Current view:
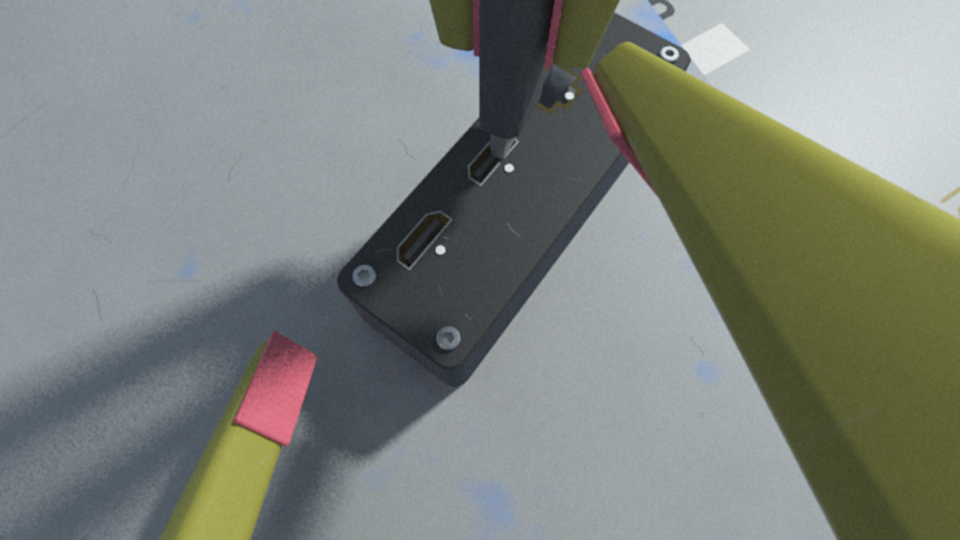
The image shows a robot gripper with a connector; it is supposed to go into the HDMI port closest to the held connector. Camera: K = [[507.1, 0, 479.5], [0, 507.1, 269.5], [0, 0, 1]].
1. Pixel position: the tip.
(507, 134)
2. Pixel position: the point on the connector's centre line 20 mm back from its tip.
(513, 73)
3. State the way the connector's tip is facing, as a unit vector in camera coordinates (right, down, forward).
[0.00, 0.36, 0.93]
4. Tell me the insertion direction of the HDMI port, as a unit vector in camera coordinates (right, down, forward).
[0.00, 0.36, 0.93]
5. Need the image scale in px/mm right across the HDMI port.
4.3
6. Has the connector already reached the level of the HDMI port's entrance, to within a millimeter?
Yes
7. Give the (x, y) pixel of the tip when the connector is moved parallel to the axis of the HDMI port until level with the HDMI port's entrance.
(507, 134)
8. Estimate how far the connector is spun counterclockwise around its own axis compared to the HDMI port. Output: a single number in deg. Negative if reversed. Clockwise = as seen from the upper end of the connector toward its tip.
10.0
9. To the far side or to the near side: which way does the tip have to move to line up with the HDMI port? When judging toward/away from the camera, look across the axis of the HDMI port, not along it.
Near side
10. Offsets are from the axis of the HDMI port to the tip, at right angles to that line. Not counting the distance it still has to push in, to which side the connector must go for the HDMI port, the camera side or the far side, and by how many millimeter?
To the camera side, 7 mm.
